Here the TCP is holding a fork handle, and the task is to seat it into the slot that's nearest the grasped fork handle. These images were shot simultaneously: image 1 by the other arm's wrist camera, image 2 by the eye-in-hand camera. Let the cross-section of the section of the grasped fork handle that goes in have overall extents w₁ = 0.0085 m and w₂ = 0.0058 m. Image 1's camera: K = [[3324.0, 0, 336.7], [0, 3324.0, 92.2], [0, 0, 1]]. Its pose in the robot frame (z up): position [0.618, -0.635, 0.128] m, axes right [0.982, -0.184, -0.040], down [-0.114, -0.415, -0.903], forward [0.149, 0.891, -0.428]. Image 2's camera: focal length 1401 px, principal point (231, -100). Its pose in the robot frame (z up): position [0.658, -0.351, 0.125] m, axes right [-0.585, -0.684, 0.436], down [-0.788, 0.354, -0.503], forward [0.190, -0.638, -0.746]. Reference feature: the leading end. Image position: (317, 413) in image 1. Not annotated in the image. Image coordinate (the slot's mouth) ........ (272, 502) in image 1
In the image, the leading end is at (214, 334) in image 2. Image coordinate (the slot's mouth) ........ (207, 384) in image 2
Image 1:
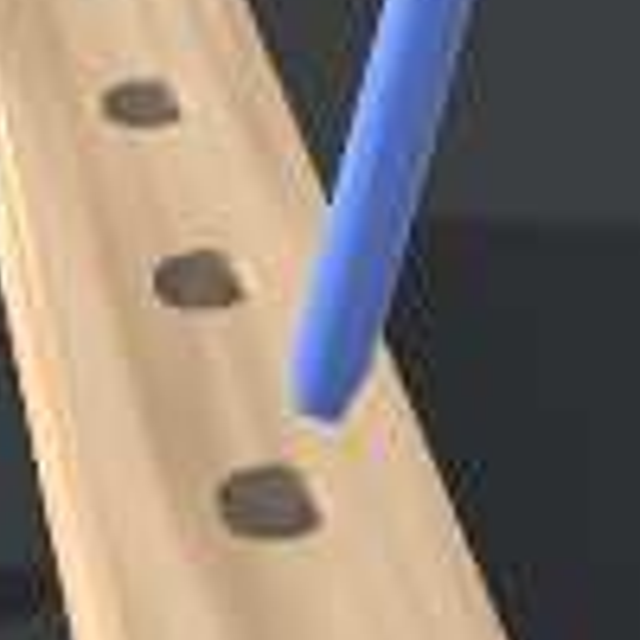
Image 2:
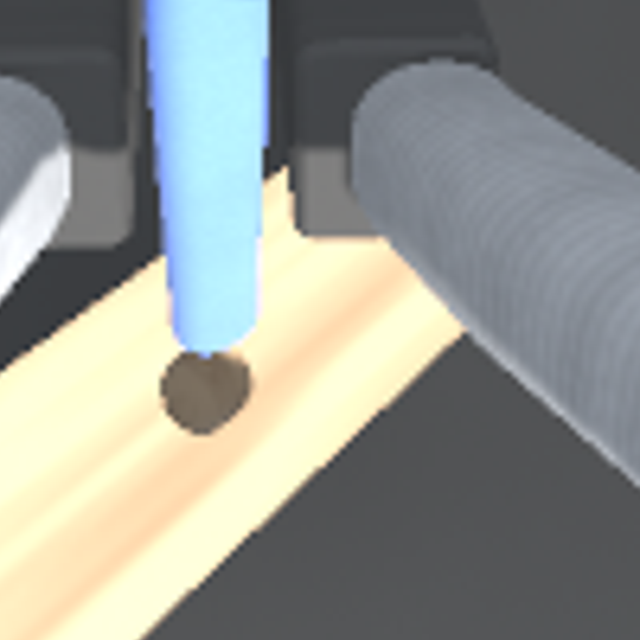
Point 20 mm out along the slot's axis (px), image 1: (259, 270)
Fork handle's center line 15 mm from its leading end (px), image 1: (369, 221)
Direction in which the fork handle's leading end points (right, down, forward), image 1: [-0.26, 0.96, 0.09]
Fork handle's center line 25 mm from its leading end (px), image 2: (212, 219)
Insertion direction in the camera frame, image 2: [-0.44, 0.50, 0.75]
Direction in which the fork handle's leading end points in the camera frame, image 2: [0.00, 0.63, 0.78]
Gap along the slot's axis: 7.2 mm
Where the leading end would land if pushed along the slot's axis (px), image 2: (184, 353)
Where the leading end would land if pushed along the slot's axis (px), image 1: (321, 495)
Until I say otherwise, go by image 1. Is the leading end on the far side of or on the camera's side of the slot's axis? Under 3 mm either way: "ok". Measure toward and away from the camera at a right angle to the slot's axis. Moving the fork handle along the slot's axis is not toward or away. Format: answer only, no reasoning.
ok
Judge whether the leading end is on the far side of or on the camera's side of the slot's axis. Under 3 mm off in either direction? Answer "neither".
neither
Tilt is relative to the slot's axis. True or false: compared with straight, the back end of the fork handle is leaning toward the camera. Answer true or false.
false
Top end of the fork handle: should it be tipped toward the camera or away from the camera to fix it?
toward
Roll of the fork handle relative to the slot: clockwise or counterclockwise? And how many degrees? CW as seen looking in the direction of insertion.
21 degrees clockwise
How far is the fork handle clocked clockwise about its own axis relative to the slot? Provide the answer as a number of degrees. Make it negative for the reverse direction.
21
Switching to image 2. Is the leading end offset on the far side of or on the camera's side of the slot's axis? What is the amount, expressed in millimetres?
0.5 mm to the camera's side
